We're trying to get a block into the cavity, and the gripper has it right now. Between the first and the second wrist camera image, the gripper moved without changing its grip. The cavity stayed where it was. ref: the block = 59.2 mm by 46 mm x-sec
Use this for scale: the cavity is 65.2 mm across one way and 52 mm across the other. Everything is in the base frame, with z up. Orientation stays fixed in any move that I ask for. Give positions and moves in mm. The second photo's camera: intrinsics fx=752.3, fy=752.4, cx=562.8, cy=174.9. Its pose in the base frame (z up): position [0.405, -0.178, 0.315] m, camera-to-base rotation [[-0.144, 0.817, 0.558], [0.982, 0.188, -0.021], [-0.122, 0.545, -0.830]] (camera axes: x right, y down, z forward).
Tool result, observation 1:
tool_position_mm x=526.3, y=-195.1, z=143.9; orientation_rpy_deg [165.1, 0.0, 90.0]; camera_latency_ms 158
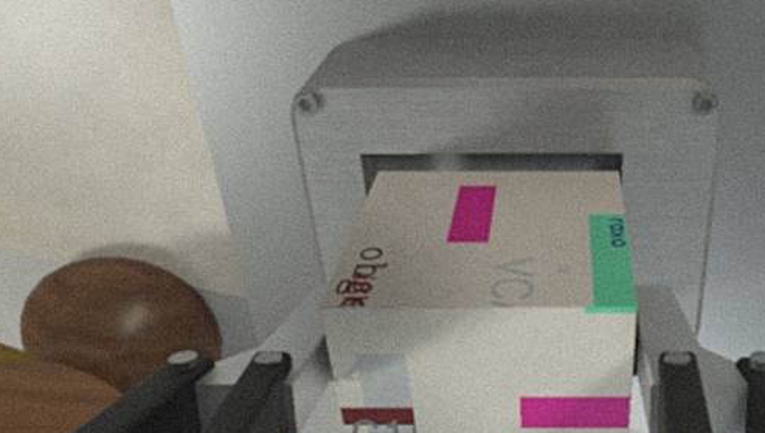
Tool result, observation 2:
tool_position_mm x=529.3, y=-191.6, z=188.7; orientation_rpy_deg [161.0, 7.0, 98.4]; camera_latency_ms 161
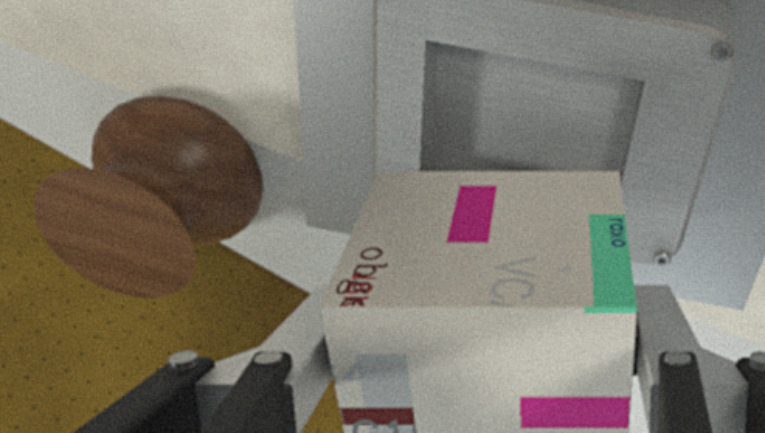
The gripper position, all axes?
x=529.3, y=-191.6, z=188.7

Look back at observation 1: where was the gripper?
x=526.3, y=-195.1, z=143.9

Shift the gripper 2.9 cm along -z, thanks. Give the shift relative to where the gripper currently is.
x=0.0, y=0.0, z=-29.0
